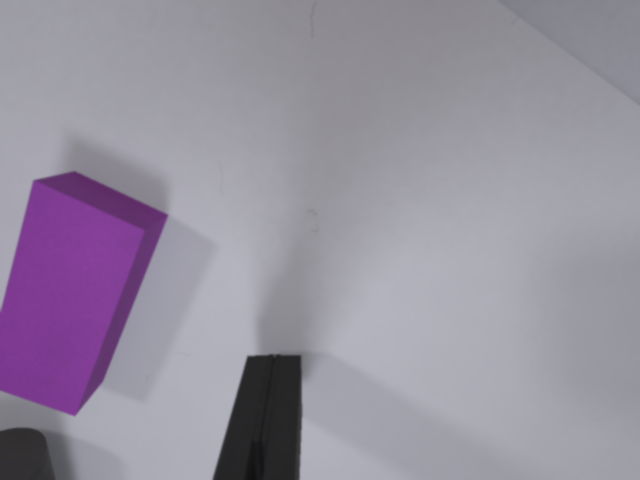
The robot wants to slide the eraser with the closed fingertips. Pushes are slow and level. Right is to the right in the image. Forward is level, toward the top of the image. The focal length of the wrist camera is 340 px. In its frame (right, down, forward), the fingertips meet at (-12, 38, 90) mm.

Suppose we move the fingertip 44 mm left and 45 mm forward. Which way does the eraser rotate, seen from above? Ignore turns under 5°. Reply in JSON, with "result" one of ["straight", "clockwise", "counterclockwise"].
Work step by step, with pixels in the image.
The push goes from (276, 383) to (65, 219).
In the image, it goes mostly left.
The center of mass is at (74, 300).
The push's line passes above the center of mass.
Pushing left, above the center of mass, turns it counterclockwise.
Answer: {"result": "counterclockwise"}

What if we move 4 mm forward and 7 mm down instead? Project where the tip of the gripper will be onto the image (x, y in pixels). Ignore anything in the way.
(278, 355)
